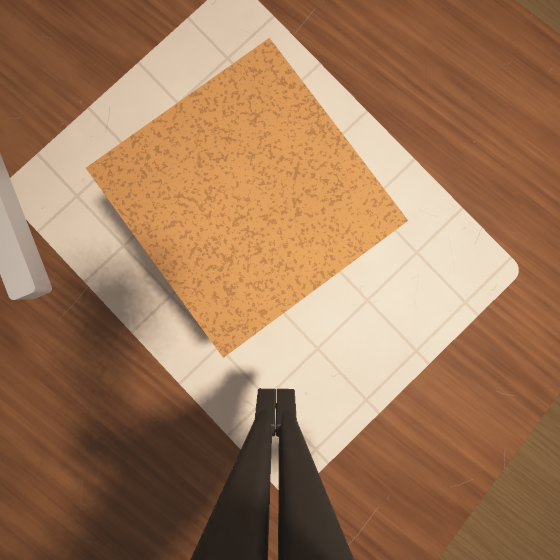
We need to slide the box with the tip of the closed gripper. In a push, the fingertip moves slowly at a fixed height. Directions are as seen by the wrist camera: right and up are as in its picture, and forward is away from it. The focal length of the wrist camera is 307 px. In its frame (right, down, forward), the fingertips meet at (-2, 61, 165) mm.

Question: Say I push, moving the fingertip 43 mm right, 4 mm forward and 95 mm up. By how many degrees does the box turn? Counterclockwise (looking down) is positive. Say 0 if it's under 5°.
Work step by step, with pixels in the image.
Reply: The push goes from (276, 393) to (355, 217).
In the image, it goes mostly up.
The center of mass is at (253, 214). Projected to the push's height, it's at (248, 199).
The push's line passes right of the center of mass.
Pushing up, right of the center of mass, turns it counterclockwise.
Answer: 19

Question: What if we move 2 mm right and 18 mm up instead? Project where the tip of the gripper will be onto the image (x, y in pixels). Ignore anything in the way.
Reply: (280, 359)

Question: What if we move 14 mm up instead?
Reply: (276, 367)
